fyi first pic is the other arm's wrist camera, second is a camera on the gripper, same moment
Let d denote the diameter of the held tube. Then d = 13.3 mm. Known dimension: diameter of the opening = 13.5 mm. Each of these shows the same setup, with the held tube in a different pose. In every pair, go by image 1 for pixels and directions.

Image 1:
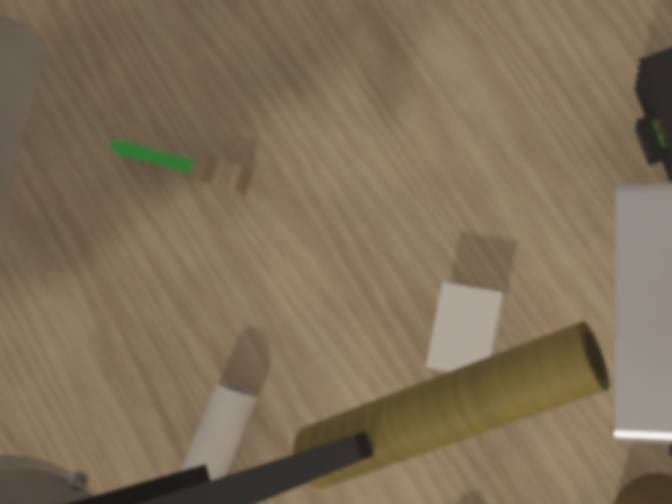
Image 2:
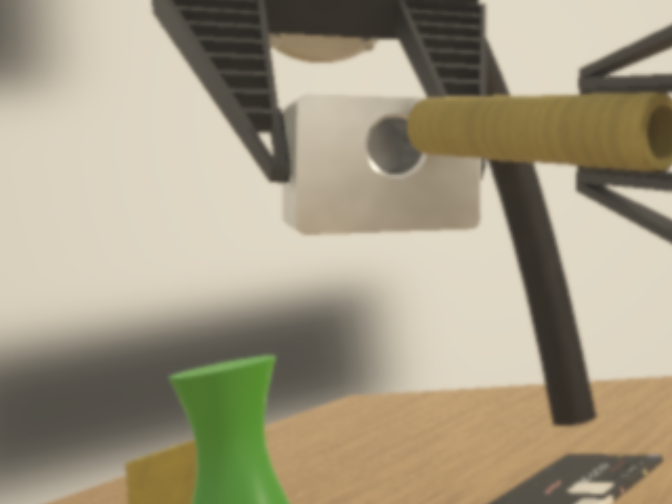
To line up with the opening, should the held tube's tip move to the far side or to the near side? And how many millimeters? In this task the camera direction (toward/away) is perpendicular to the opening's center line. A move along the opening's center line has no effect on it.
4.2 mm to the far side
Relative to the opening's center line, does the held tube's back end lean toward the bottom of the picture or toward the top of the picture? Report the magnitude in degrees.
21° down
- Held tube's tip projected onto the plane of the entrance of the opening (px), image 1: [619, 355]

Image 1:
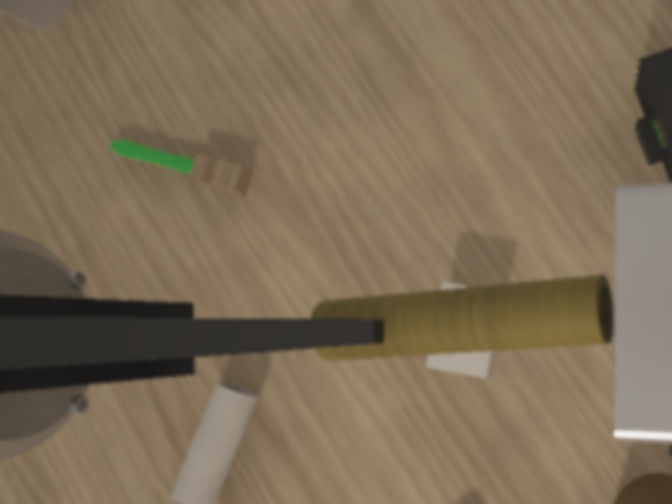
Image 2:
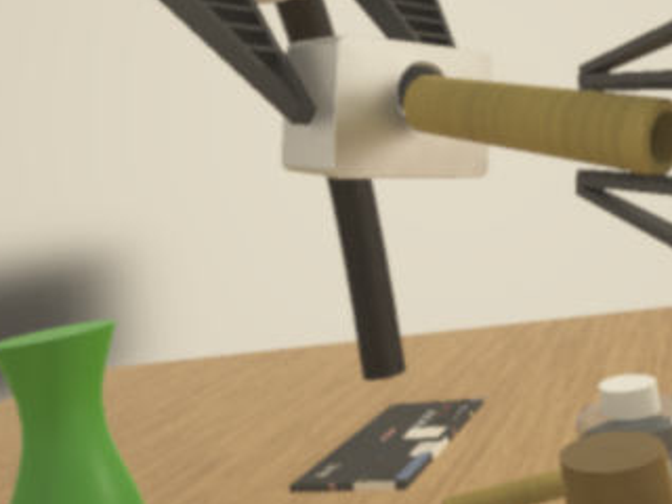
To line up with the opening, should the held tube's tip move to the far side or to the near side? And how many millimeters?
2.7 mm to the near side
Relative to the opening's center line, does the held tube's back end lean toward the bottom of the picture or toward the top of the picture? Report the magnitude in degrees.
4° down
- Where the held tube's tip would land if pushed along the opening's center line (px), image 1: [624, 309]

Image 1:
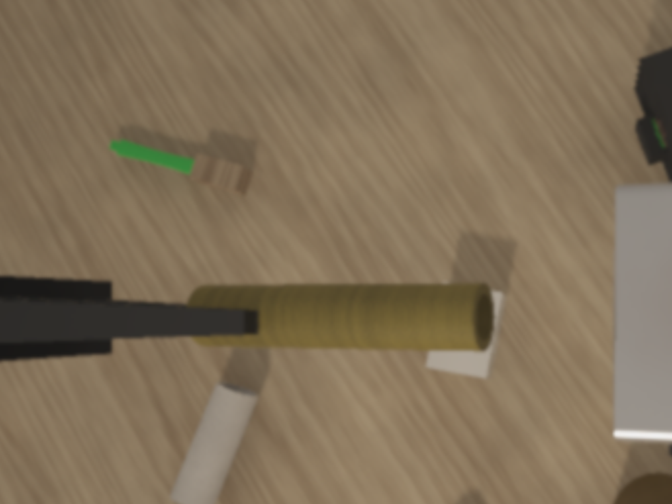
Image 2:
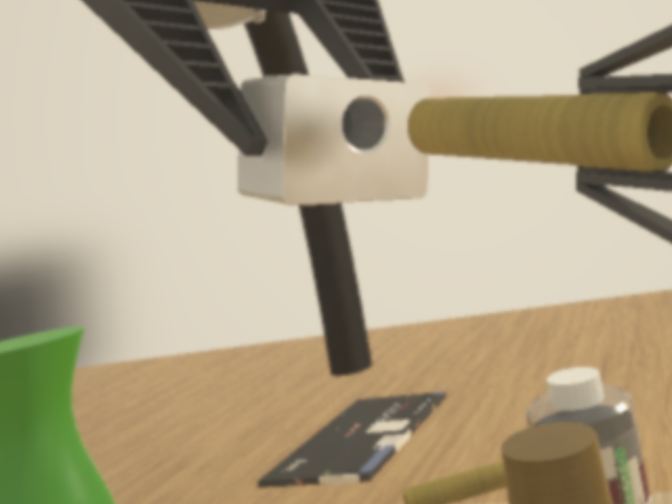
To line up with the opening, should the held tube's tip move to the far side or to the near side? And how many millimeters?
0.0 mm
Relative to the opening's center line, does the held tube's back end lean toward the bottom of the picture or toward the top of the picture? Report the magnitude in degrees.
0°
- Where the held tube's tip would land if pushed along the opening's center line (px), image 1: [622, 318]

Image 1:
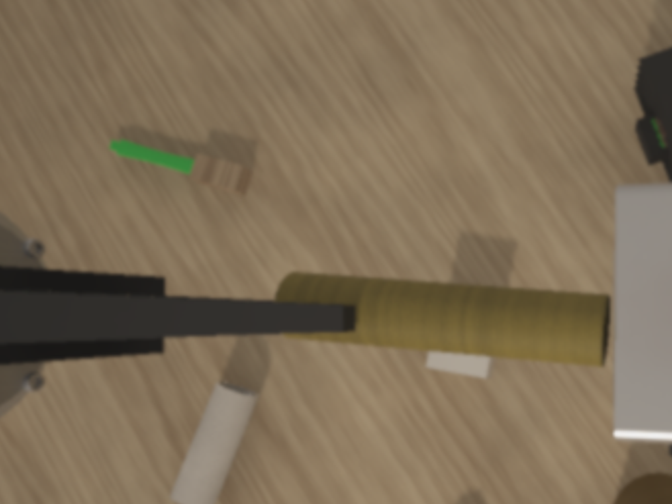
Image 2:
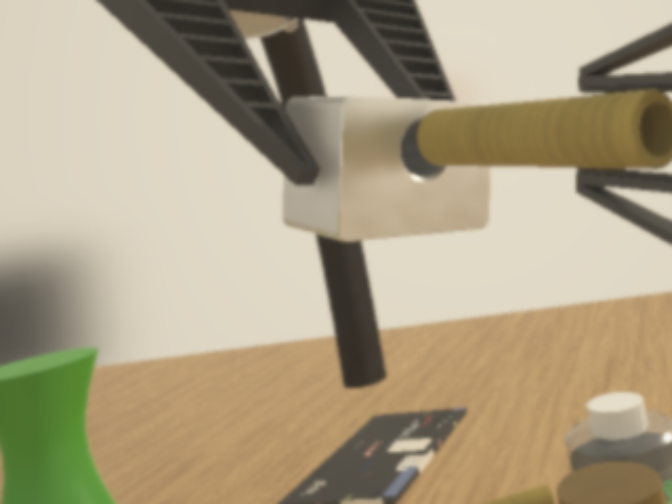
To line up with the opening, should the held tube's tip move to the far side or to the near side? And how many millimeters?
2.9 mm to the far side
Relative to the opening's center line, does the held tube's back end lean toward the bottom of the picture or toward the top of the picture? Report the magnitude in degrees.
4° up
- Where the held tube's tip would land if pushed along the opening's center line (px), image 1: [620, 331]

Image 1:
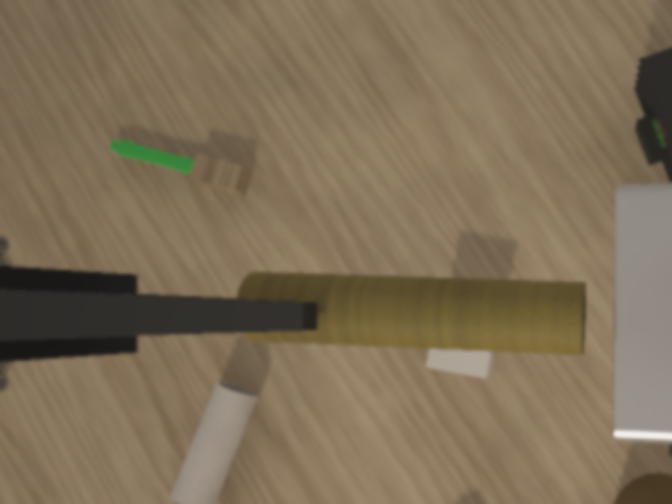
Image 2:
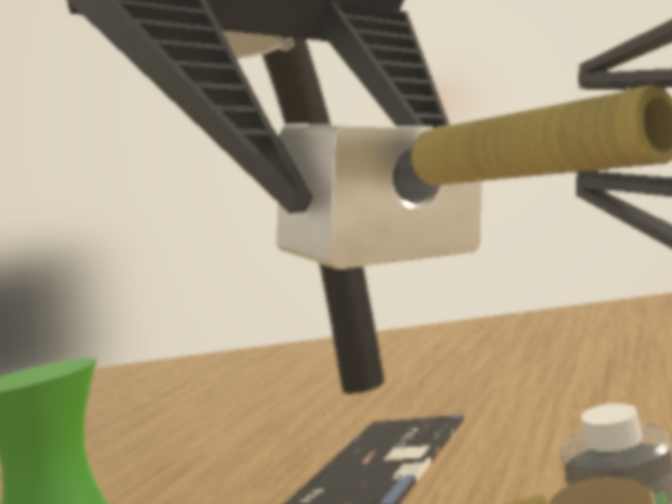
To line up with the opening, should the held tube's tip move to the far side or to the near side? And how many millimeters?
4.8 mm to the far side
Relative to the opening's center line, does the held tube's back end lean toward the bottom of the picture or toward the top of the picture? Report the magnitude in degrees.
2° up
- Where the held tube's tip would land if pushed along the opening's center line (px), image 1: [619, 318]

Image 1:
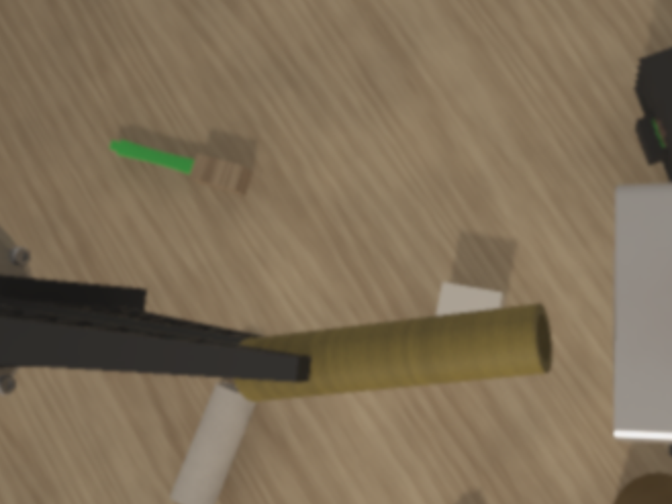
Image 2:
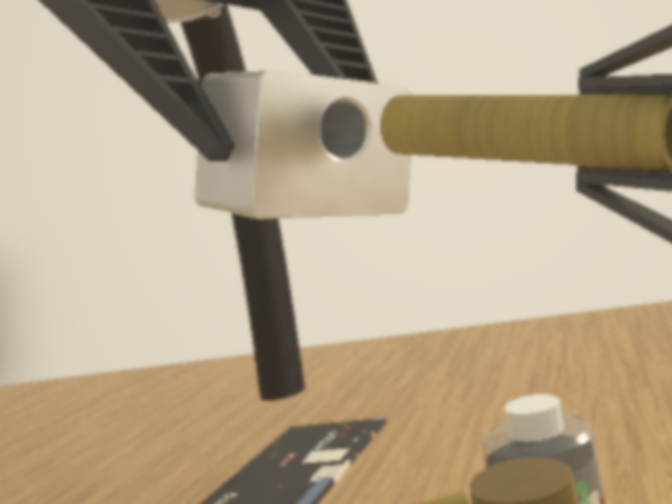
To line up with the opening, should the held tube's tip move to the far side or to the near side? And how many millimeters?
1.5 mm to the far side
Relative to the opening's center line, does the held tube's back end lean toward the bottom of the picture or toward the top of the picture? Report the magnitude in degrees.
7° down
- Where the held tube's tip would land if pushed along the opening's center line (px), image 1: [621, 339]
